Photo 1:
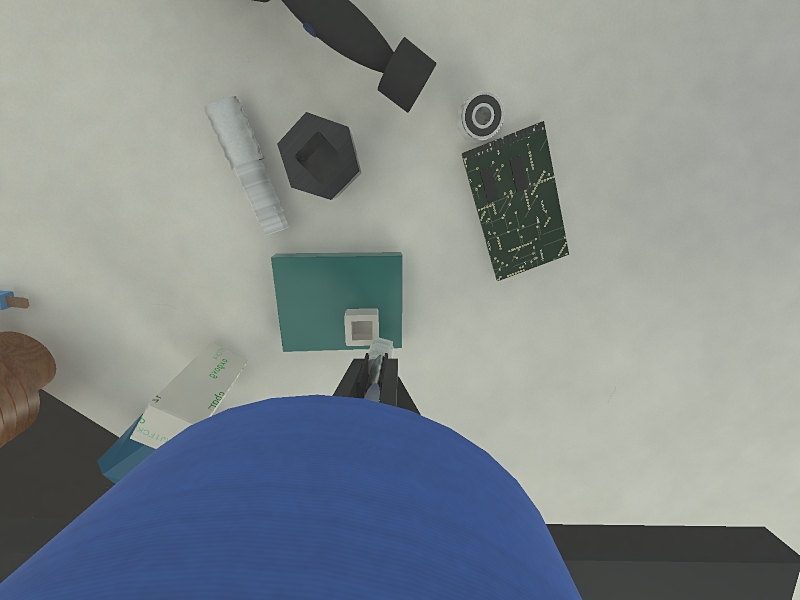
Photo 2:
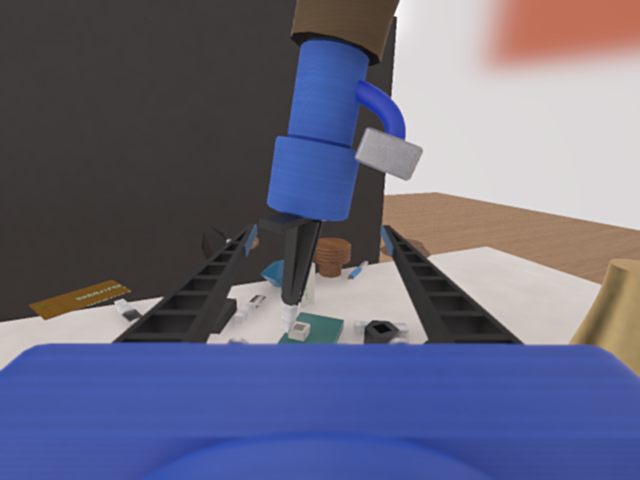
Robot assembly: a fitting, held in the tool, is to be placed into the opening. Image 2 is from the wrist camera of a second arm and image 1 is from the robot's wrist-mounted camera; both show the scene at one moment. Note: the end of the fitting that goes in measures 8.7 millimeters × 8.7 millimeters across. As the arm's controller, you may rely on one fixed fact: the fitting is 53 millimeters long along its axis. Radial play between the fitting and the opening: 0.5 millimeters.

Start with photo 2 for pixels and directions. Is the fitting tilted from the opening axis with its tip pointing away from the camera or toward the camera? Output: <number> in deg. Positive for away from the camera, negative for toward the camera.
-2
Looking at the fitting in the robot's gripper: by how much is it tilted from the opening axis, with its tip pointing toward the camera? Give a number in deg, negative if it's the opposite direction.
2
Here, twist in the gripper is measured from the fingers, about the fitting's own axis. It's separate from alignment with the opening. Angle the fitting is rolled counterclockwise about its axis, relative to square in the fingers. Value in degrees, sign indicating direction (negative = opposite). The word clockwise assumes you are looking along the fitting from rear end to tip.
-16
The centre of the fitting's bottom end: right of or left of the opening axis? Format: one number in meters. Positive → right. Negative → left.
-0.0112
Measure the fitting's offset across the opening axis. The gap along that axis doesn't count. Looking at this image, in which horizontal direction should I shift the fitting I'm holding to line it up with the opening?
To the right.
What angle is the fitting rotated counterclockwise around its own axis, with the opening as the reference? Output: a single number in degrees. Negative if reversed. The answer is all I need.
-16
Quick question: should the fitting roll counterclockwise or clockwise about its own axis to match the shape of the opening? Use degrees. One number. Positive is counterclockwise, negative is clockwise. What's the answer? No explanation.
16
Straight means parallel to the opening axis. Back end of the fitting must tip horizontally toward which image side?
Left
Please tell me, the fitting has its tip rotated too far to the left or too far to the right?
Too far to the left.
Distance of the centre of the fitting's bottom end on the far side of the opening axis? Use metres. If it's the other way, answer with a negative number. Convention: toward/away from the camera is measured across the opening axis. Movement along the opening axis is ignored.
-0.0052
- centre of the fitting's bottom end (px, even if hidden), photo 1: (382, 347)
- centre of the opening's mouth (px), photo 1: (362, 330)
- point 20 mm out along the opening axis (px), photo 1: (360, 351)
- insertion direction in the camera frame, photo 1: [-0.08, -0.33, 0.94]
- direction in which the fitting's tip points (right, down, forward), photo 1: [0.02, -0.19, 0.98]
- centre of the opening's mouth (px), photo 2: (299, 327)
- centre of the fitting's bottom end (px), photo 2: (287, 329)
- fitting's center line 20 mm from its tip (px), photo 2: (290, 309)
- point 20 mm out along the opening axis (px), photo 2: (299, 307)
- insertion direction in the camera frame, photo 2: [-0.01, 0.96, 0.29]
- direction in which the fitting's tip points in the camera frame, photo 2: [-0.18, 0.95, 0.25]
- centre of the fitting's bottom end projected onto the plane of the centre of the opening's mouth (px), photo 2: (287, 330)
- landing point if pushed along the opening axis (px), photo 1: (381, 345)
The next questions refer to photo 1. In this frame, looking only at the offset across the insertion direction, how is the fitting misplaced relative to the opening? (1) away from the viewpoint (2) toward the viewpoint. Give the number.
1
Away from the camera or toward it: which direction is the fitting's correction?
Toward the camera.
